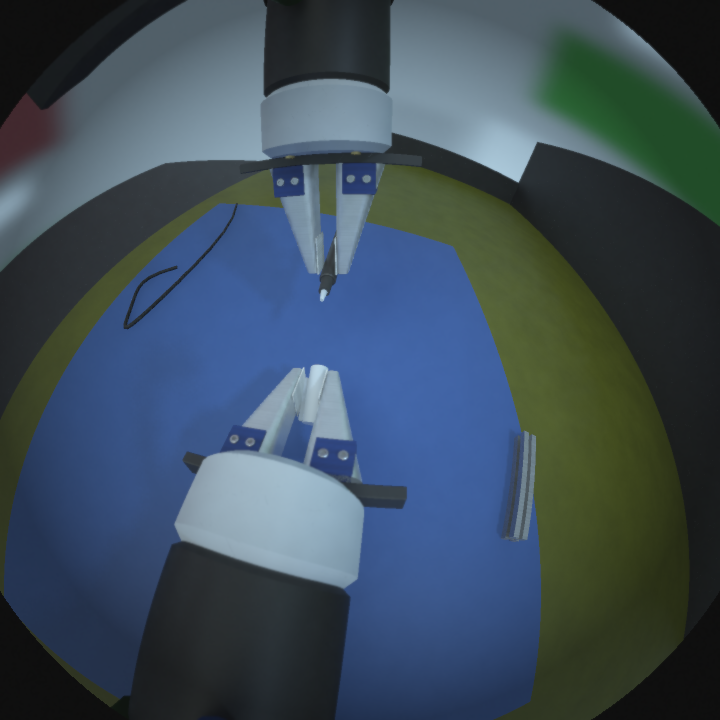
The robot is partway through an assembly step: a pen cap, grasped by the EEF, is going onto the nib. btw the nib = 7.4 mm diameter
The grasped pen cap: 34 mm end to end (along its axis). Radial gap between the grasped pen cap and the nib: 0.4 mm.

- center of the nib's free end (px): (321, 300)
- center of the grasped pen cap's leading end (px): (319, 368)
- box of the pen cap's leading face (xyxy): [310, 364, 328, 371]
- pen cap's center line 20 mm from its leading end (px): (314, 400)
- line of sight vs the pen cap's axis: 68.3°
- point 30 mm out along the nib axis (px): (310, 342)
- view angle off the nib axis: 45.3°
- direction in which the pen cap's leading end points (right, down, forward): [0.09, -0.91, 0.42]

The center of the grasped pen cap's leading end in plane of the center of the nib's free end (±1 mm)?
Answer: no
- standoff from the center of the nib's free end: 25.8 mm
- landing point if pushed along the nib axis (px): (327, 334)

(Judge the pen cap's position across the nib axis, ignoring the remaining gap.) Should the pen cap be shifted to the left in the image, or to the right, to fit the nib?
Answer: It should be shifted to the left.

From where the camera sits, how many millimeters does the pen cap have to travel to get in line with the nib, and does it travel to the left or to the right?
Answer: 8.2 mm, to the left

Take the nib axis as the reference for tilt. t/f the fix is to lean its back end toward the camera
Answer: true

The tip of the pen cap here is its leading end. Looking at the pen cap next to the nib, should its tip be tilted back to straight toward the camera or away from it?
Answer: Its tip should be tilted back away from the camera.

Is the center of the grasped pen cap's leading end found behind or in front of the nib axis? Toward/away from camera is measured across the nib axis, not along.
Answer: behind
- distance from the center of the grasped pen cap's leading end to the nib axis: 30.3 mm
